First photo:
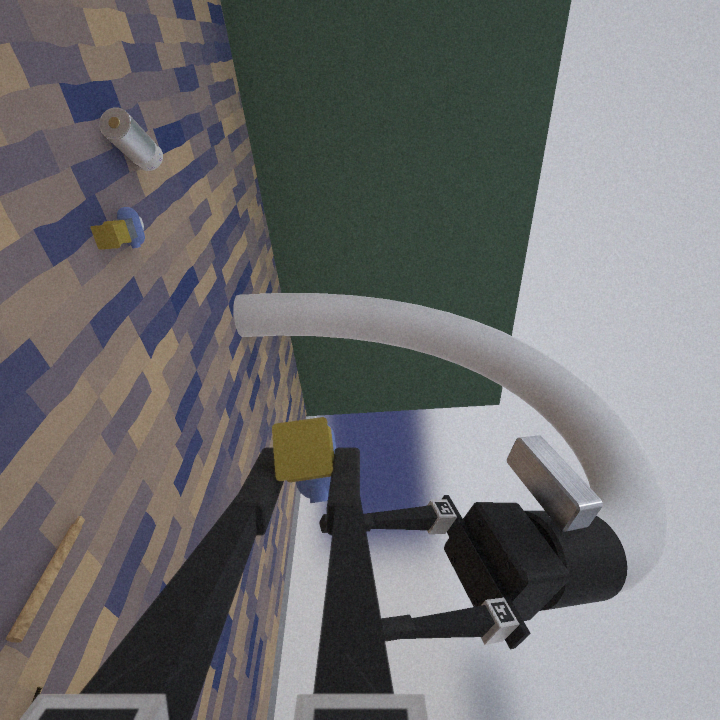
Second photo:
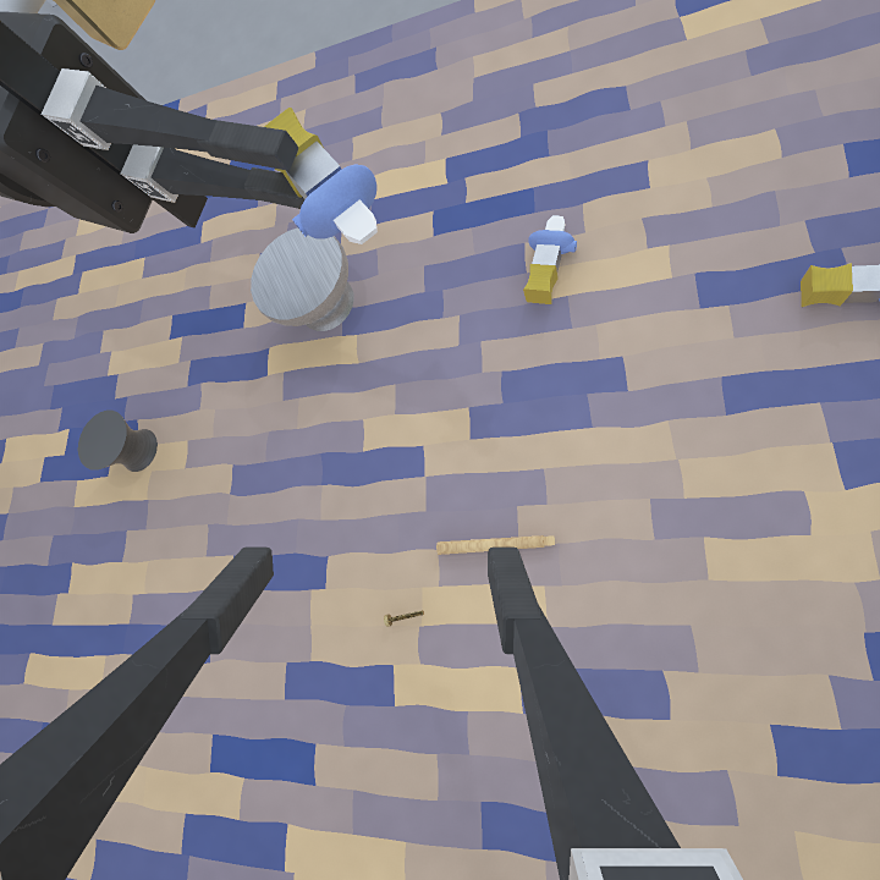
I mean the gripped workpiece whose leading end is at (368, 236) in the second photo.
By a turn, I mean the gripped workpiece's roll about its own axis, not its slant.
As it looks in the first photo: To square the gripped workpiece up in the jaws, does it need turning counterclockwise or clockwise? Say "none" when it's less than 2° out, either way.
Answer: Clockwise
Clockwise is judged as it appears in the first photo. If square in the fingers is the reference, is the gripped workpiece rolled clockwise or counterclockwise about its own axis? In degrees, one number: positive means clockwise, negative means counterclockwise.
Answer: -8
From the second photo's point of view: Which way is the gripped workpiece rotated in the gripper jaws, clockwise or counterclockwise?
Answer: Clockwise
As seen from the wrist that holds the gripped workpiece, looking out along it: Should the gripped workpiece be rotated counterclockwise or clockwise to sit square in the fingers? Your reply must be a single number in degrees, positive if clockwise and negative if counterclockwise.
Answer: 8
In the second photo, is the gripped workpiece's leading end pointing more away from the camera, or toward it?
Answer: Toward
